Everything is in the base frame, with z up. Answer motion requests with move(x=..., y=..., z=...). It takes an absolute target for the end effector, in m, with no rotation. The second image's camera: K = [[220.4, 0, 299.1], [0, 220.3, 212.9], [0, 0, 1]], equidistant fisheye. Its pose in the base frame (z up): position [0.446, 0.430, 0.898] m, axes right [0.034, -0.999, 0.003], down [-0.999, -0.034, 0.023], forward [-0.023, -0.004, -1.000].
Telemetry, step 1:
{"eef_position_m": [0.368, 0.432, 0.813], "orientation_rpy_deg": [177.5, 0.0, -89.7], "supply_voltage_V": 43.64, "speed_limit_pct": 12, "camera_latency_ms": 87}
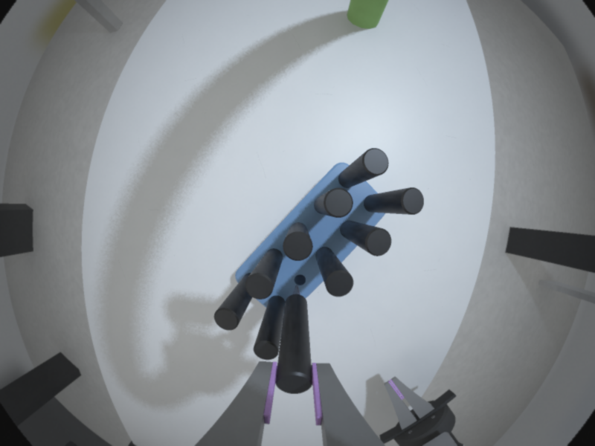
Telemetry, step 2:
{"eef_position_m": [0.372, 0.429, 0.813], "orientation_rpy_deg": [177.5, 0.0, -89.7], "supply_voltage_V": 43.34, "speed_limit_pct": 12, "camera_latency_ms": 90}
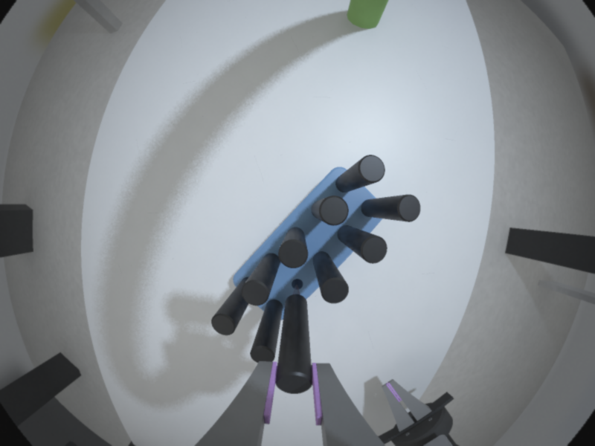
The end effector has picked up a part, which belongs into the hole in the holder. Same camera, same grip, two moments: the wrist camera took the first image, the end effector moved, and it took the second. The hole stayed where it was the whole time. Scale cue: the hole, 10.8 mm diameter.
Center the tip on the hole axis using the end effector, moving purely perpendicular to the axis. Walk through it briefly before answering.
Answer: Now at [0.372, 0.429, 0.813]
Move by [-0.003, -0.001, 0.000]
x: 0.372 - 0.003 = 0.369
y: 0.429 - 0.001 = 0.428
z: 0.813 + 0.000 = 0.813
Answer: move(x=0.369, y=0.428, z=0.813)
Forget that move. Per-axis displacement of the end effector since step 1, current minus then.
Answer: [0.004, -0.003, 0.000]
